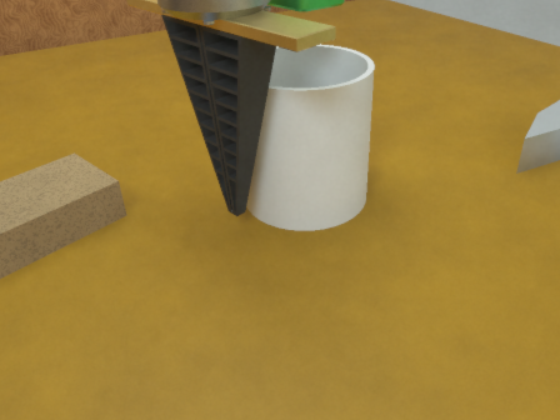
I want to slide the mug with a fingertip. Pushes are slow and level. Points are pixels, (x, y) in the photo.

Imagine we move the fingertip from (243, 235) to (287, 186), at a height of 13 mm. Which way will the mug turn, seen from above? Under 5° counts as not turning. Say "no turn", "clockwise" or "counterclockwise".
no turn
